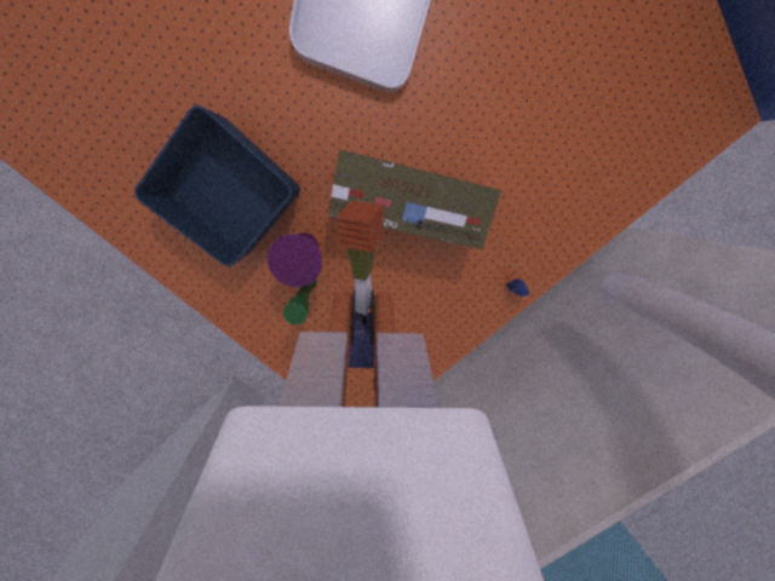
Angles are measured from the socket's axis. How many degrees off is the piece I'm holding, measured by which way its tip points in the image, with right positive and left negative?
2°
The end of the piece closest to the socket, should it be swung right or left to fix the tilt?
It should be swung left.
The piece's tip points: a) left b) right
b
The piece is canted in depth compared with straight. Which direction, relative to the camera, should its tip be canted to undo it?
Toward the camera
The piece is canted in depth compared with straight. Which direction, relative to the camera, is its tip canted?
Away from the camera
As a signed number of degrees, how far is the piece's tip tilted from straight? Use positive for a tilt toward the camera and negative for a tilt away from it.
-5°
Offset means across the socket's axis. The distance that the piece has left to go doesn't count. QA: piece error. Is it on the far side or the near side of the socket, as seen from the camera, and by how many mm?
Far side, 1.9 mm
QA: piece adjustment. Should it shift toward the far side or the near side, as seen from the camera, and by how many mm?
Near side, 1.9 mm
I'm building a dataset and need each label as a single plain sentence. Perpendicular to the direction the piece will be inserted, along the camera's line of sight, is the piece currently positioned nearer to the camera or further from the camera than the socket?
It is positioned further from the camera.
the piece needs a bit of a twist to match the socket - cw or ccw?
ccw
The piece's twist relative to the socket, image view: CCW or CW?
CW
